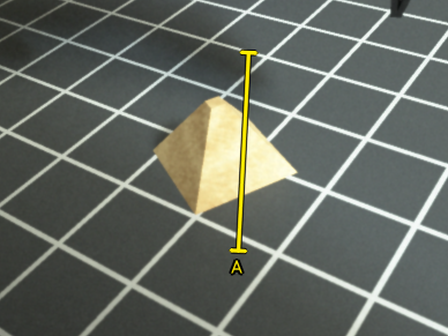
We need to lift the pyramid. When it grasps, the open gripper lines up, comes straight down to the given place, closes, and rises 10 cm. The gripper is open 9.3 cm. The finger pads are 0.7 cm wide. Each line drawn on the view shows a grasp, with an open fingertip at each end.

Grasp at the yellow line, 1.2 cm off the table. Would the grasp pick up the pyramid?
No
